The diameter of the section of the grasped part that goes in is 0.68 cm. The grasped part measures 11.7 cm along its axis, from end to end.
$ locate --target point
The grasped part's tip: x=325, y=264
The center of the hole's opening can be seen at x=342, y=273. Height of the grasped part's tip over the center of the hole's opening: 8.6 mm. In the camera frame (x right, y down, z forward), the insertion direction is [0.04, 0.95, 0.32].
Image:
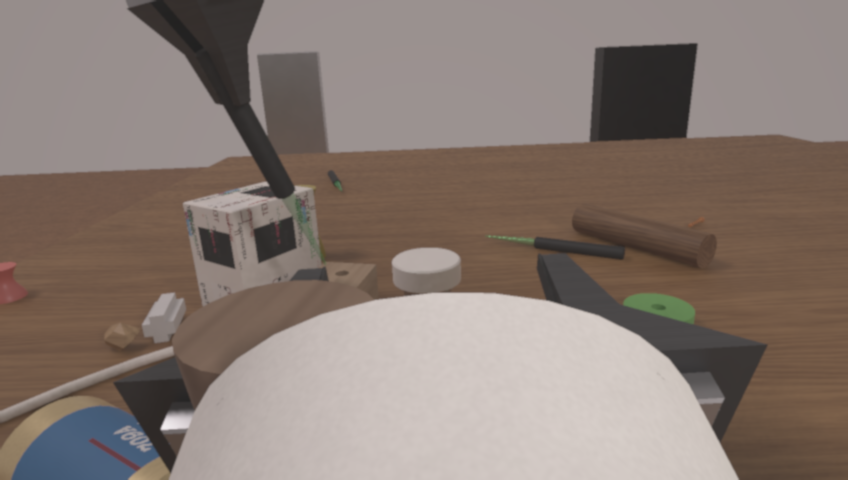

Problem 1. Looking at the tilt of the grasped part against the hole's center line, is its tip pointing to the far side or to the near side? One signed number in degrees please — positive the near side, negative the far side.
-14.1
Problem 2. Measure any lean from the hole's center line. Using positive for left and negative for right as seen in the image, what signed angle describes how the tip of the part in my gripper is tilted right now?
-18.7°
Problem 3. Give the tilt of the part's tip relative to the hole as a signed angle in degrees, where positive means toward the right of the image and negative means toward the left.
+18.7°
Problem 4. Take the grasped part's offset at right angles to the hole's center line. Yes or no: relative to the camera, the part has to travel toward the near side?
No
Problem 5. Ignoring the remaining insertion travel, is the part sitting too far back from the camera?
No.
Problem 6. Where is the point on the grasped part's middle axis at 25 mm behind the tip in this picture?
x=304, y=227
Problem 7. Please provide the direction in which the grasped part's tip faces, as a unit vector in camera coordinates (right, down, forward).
[0.31, 0.76, 0.57]
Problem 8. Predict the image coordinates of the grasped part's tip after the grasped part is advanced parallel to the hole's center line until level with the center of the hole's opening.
x=327, y=279
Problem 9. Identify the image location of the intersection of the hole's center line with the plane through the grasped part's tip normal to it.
x=340, y=258
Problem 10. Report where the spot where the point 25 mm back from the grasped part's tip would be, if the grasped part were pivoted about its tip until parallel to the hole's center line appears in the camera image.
x=320, y=218
